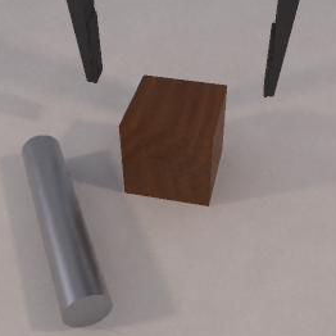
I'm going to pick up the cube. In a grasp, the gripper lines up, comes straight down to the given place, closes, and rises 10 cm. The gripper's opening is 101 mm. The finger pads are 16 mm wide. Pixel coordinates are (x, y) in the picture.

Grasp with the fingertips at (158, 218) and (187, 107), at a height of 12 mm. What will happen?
It's held firmly, and lifts cleanly.
